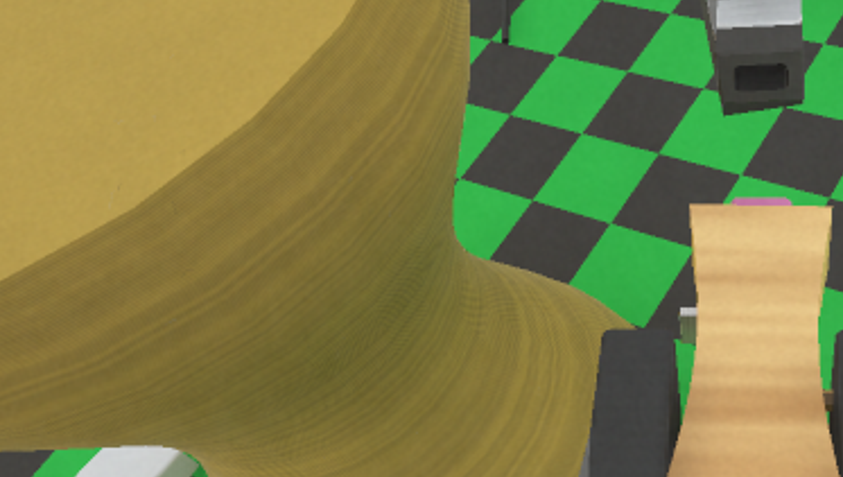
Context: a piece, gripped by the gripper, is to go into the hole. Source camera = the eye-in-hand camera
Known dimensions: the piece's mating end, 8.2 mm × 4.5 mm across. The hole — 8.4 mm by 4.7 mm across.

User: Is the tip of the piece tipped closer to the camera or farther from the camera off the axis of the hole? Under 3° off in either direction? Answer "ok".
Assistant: ok
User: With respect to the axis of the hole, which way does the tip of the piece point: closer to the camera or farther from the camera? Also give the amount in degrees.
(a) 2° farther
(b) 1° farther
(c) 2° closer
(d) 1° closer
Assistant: a
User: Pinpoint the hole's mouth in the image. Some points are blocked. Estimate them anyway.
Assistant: (761, 77)
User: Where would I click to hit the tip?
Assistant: (761, 209)
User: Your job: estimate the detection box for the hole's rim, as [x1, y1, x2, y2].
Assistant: [732, 63, 789, 92]
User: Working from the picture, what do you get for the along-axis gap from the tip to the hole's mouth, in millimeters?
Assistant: 30.0 mm
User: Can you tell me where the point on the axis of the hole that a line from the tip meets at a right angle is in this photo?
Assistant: (761, 209)
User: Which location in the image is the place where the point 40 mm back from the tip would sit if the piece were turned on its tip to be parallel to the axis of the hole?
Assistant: (762, 454)
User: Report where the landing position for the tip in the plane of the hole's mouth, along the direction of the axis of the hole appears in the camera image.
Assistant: (760, 77)
